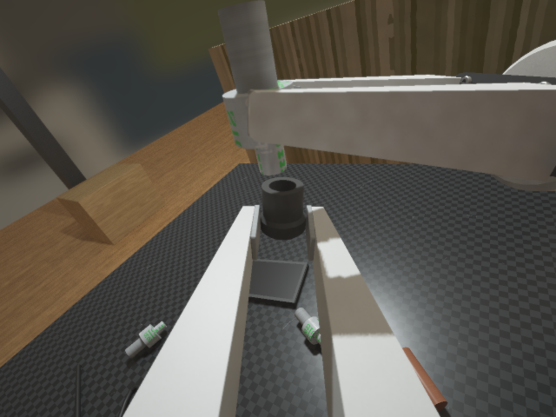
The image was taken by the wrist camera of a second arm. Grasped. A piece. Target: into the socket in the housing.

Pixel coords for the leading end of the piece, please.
(273, 169)

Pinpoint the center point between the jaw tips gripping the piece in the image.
(244, 106)

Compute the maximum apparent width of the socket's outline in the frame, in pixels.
28 px

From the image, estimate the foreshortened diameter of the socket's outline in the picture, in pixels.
12 px

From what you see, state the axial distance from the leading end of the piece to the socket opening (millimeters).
12.1 mm

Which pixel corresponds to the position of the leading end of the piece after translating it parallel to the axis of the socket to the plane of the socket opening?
(274, 196)

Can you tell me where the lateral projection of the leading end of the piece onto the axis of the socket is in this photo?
(282, 159)

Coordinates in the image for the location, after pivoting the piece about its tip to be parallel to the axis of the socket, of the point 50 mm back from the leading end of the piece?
(269, 17)

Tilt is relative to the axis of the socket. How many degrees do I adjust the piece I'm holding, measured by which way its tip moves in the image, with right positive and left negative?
-9°

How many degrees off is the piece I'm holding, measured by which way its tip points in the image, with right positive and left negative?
9°

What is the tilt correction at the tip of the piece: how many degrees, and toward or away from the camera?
3° toward the camera

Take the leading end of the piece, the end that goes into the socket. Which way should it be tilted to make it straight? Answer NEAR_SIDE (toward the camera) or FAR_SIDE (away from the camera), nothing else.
NEAR_SIDE

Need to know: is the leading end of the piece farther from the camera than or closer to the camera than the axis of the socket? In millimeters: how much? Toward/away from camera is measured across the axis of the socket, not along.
Closer, 10.9 mm

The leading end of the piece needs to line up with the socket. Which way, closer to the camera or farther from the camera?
Farther
